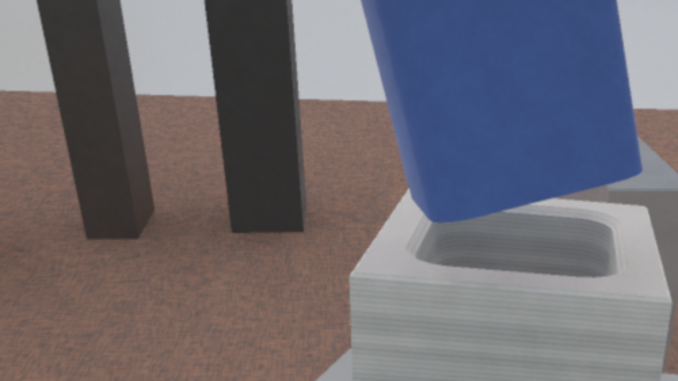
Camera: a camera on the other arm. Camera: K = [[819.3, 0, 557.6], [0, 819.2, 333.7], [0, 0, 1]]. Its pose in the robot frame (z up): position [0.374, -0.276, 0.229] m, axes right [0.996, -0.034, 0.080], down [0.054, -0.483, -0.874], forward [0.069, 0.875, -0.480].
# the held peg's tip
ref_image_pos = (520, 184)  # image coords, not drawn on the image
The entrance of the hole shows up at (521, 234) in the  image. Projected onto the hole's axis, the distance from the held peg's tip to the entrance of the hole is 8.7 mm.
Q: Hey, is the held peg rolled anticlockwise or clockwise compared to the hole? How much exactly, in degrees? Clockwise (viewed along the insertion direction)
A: anticlockwise, 18°
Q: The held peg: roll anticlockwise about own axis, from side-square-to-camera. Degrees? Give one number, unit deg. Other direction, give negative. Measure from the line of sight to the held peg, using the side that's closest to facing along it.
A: 12
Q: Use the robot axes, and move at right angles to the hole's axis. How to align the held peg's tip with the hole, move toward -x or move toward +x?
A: +x
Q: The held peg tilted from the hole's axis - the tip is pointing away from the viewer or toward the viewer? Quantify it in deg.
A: toward, 5°
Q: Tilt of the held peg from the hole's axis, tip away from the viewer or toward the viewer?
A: toward
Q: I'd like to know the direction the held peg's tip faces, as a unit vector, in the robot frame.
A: [0.26, -0.13, -0.96]
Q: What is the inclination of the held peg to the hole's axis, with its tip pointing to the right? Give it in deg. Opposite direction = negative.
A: 15
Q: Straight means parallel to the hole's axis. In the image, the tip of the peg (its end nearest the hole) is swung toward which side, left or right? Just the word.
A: right
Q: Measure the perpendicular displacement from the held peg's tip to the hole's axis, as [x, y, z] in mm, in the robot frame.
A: [0.6, 9.3, -0.5]
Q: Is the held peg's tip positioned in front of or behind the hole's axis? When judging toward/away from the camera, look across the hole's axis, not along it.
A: in front
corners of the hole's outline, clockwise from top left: (440, 199), (612, 213), (620, 277), (408, 259)
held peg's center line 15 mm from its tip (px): (489, 35)
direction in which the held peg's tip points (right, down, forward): [0.19, 0.91, 0.36]
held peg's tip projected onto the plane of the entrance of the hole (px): (515, 261)
